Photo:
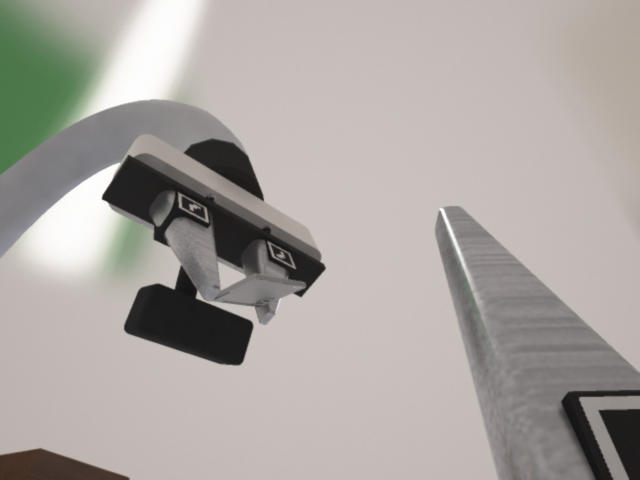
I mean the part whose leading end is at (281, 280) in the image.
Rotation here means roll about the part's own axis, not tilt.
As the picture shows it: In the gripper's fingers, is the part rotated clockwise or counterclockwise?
Counterclockwise

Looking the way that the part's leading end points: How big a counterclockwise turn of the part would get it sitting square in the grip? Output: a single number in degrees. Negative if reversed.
+15

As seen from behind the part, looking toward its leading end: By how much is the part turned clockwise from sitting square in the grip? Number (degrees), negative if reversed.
+15
